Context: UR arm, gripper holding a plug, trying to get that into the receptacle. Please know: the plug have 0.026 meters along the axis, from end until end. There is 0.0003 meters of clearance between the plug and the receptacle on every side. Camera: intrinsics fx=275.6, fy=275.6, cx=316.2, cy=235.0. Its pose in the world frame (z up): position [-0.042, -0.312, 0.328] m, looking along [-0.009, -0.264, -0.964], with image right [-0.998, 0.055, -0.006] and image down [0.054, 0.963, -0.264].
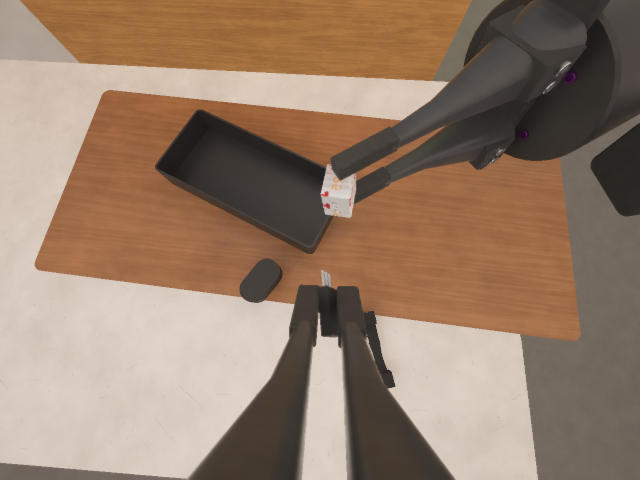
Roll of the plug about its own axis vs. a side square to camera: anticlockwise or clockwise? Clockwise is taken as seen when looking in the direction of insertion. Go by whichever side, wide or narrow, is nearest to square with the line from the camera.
Anticlockwise

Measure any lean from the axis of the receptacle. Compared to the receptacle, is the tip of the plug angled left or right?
Left.

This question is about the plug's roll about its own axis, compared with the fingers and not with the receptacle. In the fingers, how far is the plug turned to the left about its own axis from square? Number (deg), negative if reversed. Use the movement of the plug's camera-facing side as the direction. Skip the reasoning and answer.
23

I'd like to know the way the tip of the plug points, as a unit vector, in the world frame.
[0.03, -0.99, -0.16]

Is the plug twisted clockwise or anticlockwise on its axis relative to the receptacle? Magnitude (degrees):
Anticlockwise, 18°

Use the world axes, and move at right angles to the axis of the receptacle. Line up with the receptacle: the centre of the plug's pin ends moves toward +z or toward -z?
+z

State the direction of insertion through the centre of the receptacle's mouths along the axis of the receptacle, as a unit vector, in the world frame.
[-0.25, -0.96, -0.08]

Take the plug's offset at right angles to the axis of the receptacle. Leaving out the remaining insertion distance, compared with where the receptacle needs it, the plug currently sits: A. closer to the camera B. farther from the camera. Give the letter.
B

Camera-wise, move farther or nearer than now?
Nearer

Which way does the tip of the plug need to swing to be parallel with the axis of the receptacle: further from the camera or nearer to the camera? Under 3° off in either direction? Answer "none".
Nearer

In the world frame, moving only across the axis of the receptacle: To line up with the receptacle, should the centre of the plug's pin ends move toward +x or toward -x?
+x

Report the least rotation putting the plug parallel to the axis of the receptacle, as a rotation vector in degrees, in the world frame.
[-5, 2, -16]
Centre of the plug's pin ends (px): (326, 272)
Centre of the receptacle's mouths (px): (334, 207)
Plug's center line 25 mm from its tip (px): (332, 333)
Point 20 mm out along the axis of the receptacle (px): (326, 248)
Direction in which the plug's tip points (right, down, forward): [-0.08, -0.91, 0.41]
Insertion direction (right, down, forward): [0.20, -0.92, 0.33]
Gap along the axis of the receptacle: 30.0 mm
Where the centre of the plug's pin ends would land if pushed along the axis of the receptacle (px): (338, 209)
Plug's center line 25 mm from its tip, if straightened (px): (314, 332)
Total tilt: 17°
